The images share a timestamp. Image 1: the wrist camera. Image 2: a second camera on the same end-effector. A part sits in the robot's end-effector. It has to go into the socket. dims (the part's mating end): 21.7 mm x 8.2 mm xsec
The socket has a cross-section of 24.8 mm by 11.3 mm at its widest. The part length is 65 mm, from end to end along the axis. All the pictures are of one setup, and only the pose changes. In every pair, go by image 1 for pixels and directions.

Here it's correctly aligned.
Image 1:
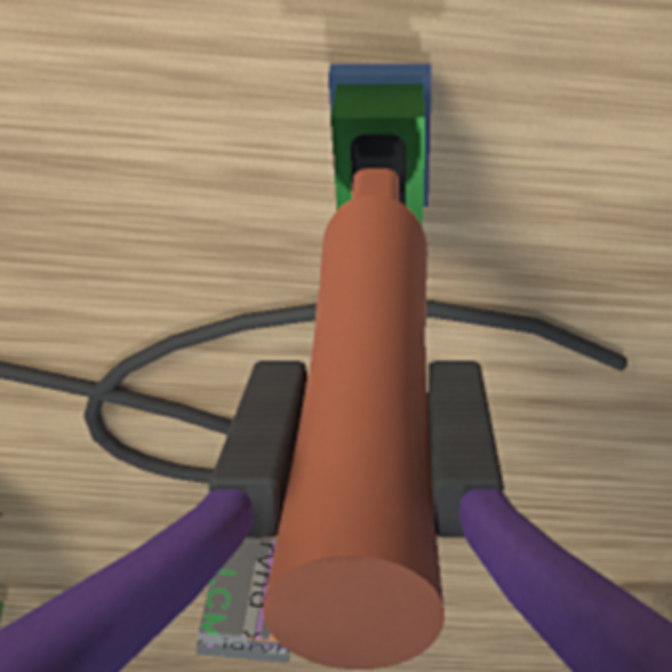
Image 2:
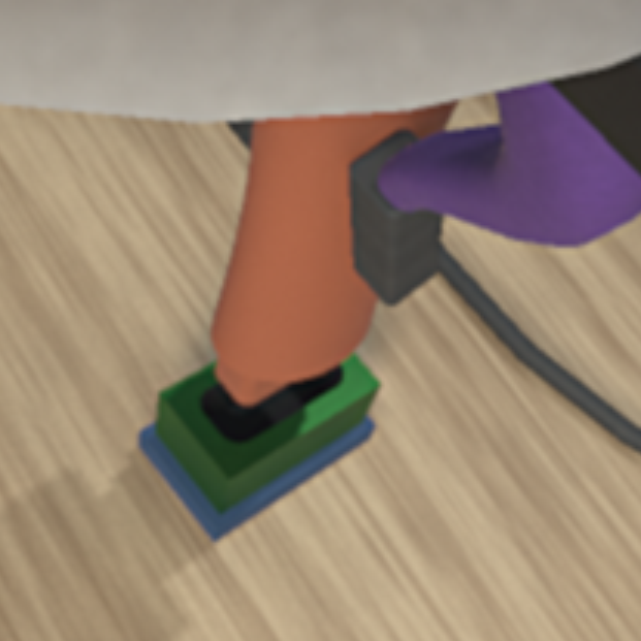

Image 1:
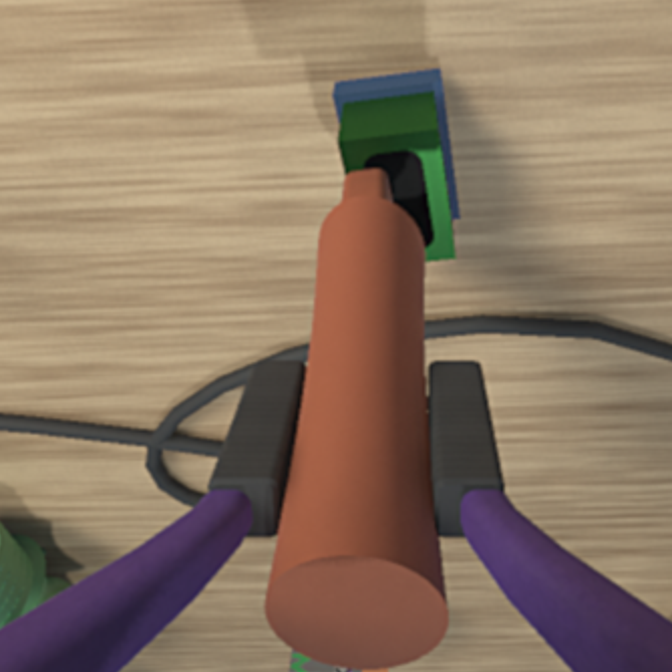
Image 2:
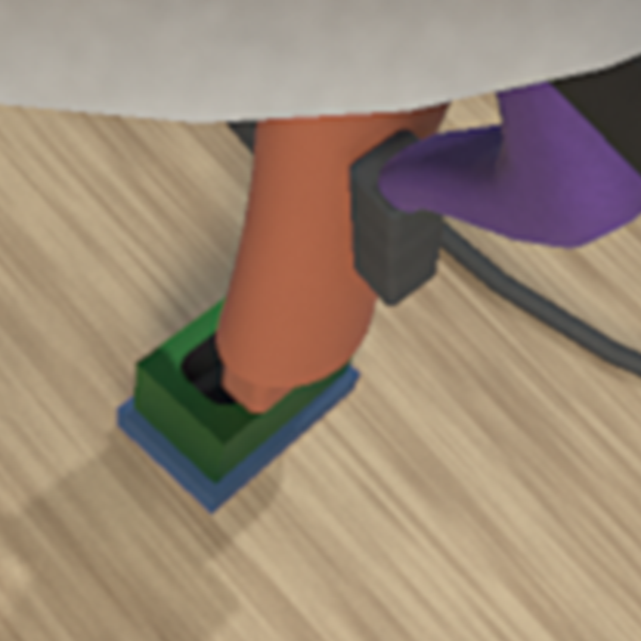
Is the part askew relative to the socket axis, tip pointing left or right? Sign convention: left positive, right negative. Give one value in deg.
1
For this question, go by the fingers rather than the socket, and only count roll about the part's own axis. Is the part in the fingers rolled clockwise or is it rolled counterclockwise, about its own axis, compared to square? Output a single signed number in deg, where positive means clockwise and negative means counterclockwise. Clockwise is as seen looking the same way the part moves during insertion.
-8
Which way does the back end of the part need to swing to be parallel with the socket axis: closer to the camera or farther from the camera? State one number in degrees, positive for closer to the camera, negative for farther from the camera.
0
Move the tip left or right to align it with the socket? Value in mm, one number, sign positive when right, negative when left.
5.1

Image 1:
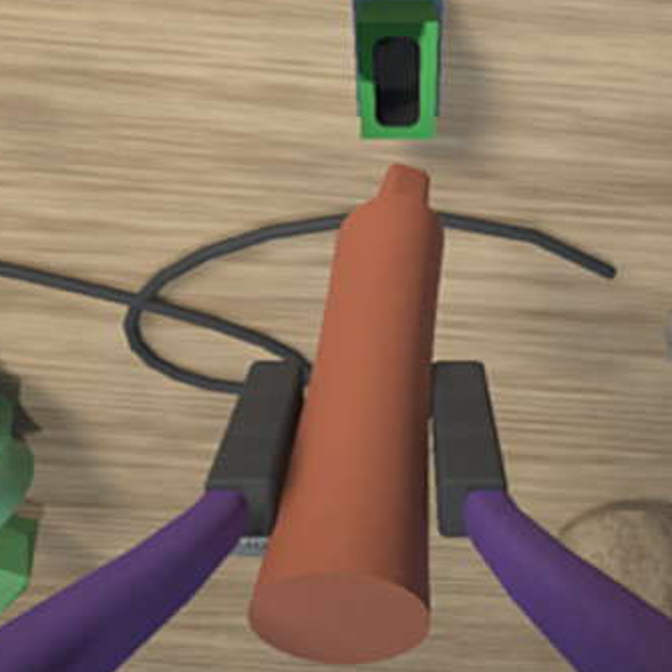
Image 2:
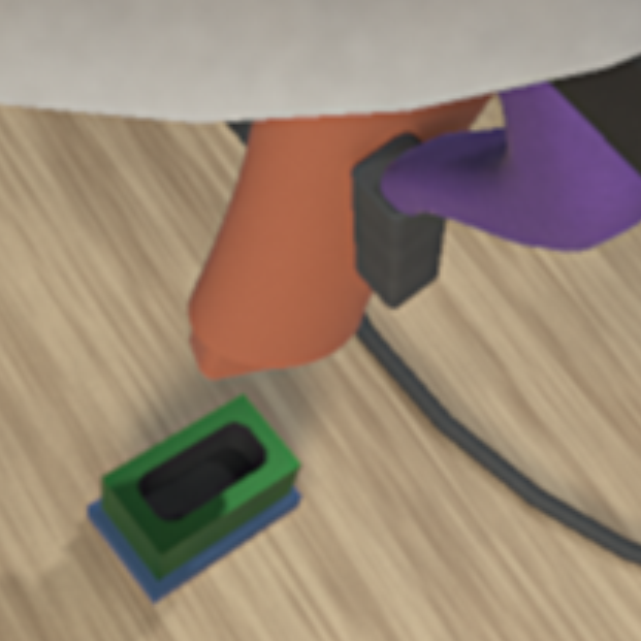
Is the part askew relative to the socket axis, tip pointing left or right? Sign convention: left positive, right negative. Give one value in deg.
-5
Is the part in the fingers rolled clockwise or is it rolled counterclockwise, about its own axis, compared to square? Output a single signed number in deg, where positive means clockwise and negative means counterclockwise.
18
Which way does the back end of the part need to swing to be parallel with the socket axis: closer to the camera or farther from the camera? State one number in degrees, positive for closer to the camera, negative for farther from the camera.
3

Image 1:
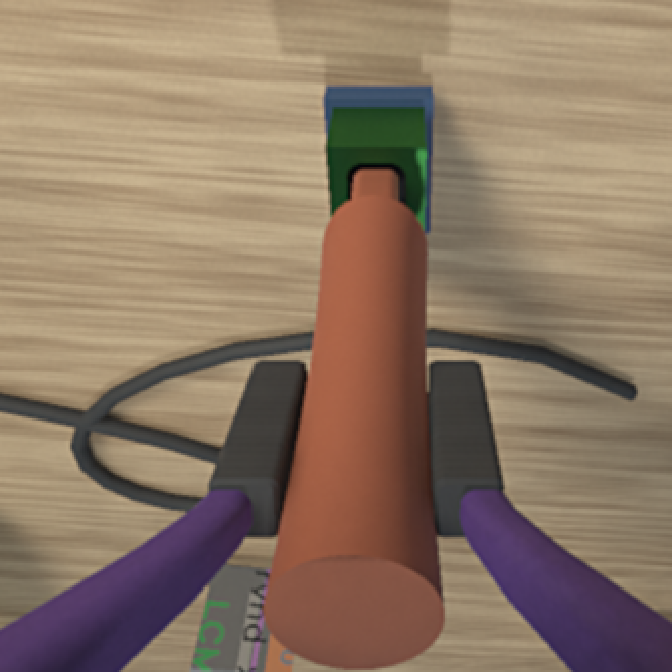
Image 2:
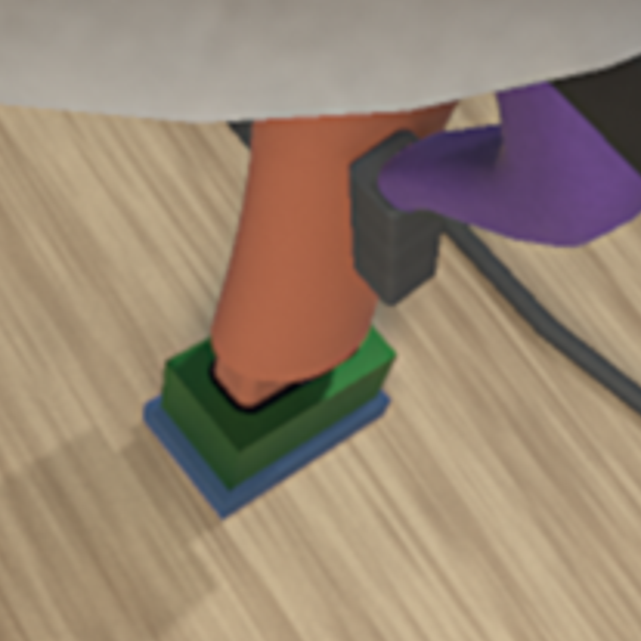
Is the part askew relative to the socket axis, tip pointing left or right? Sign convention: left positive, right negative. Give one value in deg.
0
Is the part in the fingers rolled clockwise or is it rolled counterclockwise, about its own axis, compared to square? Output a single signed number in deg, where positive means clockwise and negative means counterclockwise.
0
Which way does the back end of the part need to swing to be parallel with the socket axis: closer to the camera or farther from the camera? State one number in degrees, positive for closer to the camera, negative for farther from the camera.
0
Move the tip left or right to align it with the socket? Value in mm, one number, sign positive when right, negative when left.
0.0

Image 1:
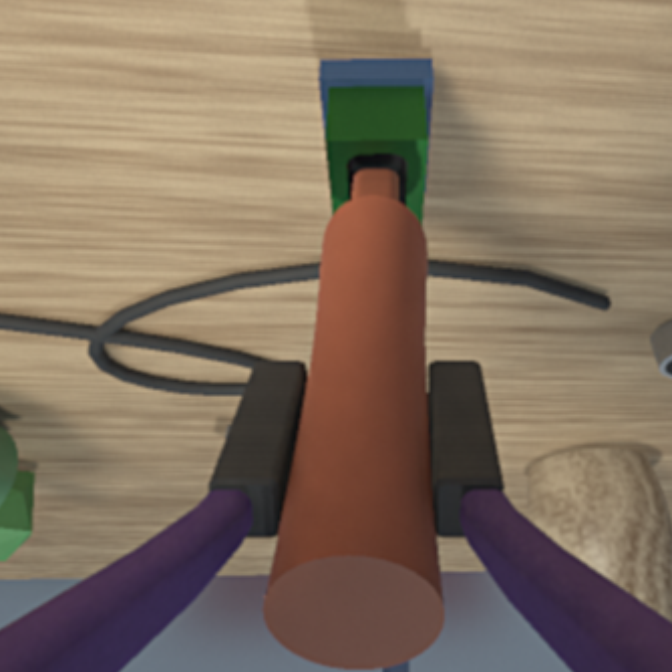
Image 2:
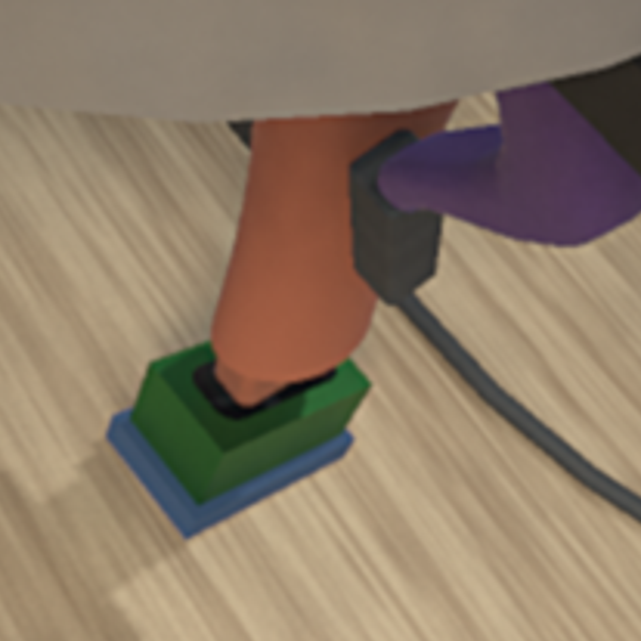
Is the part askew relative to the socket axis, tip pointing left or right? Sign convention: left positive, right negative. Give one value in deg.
-2
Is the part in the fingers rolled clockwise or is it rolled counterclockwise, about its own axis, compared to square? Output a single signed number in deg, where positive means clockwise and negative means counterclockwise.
0
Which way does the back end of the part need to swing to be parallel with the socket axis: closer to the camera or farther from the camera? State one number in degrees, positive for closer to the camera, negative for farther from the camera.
-14
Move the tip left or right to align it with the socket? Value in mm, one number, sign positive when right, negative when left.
0.0
